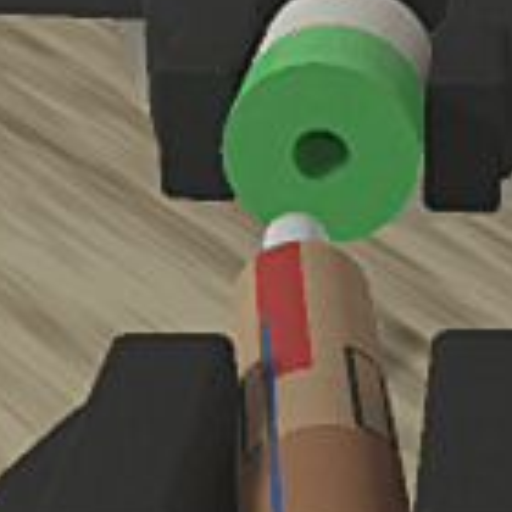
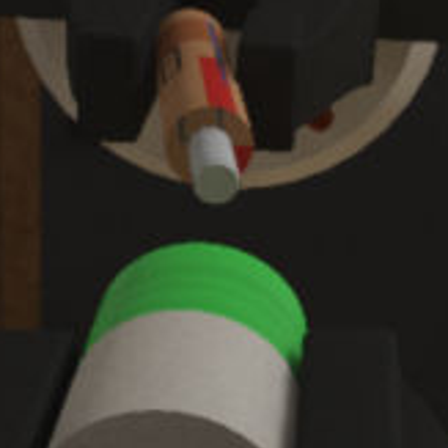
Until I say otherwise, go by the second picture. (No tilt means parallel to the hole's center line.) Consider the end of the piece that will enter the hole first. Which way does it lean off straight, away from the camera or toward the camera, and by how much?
Toward the camera, 3°

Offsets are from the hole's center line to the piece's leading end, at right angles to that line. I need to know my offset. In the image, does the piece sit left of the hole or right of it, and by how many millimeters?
Left of it, 1.8 mm

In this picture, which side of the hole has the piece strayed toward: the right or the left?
It has strayed toward the left.

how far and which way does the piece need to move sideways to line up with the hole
1.8 mm right

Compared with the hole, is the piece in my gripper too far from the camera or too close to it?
It's too close to the camera.

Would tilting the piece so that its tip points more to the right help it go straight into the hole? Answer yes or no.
no

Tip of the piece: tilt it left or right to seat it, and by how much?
Left by 10°

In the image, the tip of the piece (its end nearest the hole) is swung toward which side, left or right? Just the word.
right
